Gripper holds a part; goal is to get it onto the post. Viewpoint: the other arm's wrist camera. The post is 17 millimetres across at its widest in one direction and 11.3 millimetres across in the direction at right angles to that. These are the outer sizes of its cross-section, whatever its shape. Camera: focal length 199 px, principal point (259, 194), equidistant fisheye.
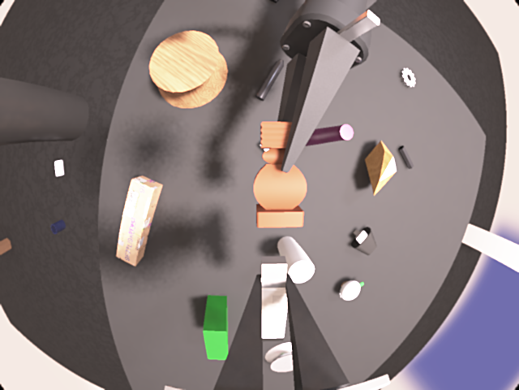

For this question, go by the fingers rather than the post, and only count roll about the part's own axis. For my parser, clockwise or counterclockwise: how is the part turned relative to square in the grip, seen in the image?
clockwise

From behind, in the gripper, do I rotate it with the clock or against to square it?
against

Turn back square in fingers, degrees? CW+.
-14°

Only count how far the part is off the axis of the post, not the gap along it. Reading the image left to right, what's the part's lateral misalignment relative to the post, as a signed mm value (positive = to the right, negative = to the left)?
+2.0 mm

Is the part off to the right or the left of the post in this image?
The right
